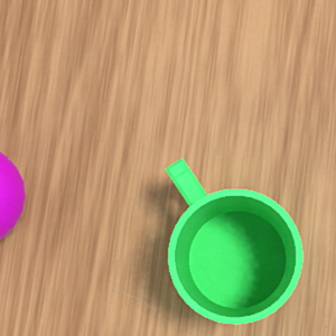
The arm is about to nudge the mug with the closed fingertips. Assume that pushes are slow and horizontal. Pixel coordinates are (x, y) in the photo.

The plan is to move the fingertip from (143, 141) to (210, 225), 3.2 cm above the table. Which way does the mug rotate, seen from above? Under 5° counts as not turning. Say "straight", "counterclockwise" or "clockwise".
straight
